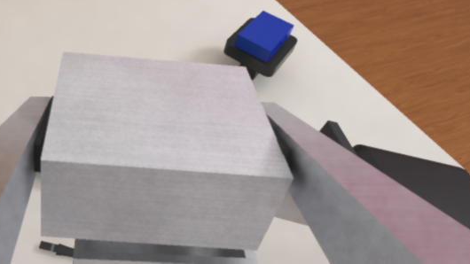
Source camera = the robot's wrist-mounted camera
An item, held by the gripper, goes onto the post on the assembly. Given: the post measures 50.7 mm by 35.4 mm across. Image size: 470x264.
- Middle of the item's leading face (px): (145, 177)
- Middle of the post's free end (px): (160, 203)
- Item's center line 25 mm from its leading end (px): (158, 115)
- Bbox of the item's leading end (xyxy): [40, 121, 256, 251]
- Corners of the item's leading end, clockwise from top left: (60, 121), (223, 134), (256, 251), (40, 237)
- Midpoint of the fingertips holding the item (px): (151, 109)
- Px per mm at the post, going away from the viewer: 2.9
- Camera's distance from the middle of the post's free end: 13.7 cm
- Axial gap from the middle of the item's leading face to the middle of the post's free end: 11.7 mm
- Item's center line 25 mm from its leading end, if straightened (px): (154, 116)
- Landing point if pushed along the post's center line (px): (142, 202)

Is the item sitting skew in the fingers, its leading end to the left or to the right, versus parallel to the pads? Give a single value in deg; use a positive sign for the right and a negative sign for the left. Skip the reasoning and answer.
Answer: -4

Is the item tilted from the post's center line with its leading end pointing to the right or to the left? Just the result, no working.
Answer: Left

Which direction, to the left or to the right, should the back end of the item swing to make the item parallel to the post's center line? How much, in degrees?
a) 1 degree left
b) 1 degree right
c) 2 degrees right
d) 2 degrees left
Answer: d

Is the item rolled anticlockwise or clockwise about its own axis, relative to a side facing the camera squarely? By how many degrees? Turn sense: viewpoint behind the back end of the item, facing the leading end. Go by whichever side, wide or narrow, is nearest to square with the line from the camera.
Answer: Anticlockwise, 13 degrees

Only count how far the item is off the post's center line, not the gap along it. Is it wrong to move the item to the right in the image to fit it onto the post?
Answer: No

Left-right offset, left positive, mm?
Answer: 5.7 mm

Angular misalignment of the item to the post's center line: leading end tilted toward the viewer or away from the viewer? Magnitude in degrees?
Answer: Toward, 1 degree

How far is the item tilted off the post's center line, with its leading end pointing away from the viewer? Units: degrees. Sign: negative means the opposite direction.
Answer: -1
